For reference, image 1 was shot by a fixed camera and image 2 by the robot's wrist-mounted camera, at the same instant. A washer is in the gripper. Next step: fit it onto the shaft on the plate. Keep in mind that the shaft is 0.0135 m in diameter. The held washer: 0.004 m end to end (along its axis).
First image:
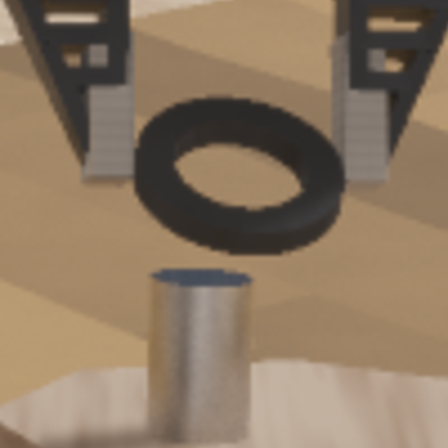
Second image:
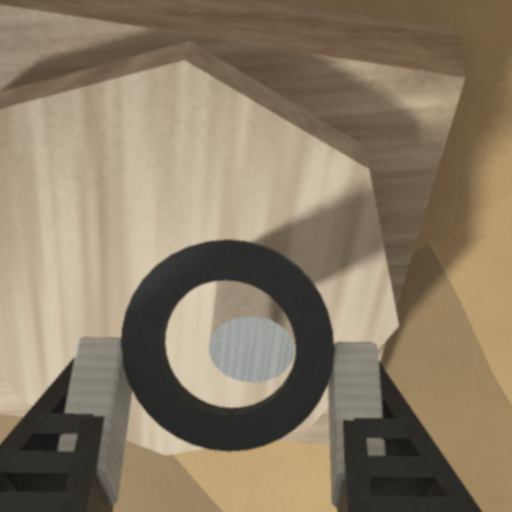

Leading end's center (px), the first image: [236, 188]
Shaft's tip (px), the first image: [202, 277]
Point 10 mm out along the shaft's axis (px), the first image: [204, 201]
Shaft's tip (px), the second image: [251, 350]
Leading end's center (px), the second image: [230, 344]
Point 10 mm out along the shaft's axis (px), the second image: [249, 393]
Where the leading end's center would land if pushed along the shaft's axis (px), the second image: [236, 284]
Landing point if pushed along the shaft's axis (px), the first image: [232, 296]
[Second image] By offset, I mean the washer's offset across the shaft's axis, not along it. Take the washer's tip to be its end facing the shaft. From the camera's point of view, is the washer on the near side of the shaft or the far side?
The near side.
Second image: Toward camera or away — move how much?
12.3 mm away from the camera.
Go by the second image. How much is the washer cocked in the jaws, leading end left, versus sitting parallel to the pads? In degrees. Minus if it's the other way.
-3.0
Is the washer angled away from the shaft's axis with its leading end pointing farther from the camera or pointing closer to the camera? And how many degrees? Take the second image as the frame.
29.3 degrees farther
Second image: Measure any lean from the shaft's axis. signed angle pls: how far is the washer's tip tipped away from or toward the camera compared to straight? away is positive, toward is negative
+29.3°
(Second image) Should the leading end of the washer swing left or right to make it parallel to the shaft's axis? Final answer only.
Left
